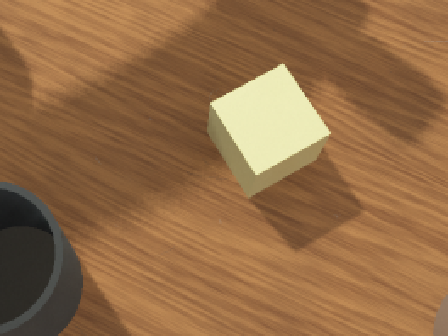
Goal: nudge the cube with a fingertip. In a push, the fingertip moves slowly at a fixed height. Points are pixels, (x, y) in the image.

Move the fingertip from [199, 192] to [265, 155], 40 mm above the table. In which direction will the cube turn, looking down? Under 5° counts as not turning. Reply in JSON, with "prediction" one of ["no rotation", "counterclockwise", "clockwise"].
{"prediction": "counterclockwise"}
